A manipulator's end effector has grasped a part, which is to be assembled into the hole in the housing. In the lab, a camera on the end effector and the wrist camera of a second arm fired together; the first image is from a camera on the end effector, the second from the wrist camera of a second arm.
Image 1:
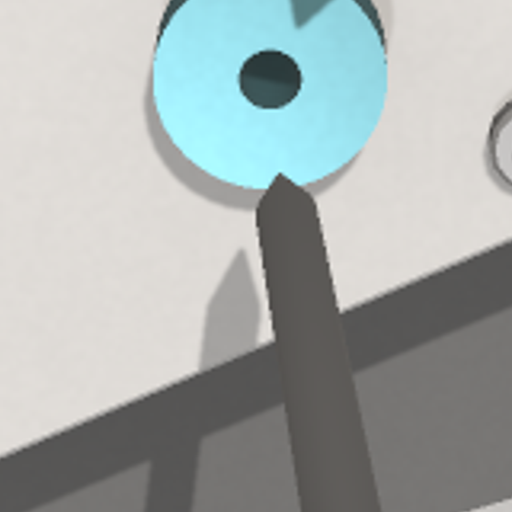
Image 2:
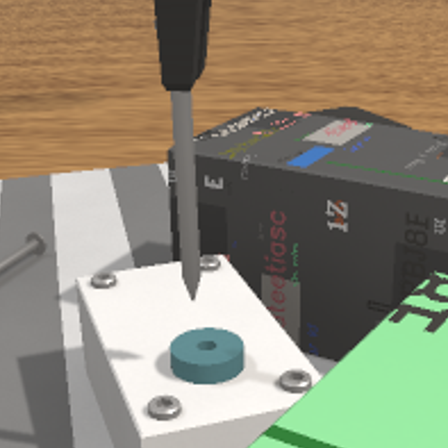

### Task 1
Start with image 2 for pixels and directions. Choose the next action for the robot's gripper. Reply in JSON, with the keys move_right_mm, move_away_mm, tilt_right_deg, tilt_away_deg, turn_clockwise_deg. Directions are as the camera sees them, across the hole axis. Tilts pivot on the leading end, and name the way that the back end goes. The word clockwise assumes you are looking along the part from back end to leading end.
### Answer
{"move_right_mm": 2.0, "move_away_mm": 0.3, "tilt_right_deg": 1, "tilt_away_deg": 4, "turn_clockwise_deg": 0}
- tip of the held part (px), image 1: [279, 177]
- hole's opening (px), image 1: [270, 79]
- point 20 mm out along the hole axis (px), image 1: [266, 228]
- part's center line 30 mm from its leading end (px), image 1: [331, 461]
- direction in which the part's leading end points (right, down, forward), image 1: [-0.10, -0.22, 0.97]
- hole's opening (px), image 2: [206, 345]
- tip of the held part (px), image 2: [193, 300]
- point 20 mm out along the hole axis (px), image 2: [202, 242]
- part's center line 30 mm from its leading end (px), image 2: [183, 137]
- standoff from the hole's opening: 9 mm
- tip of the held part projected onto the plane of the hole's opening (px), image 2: [195, 346]
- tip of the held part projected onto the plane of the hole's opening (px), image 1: [280, 112]
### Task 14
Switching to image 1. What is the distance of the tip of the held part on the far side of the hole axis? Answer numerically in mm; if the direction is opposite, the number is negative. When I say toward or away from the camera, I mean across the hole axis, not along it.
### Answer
2
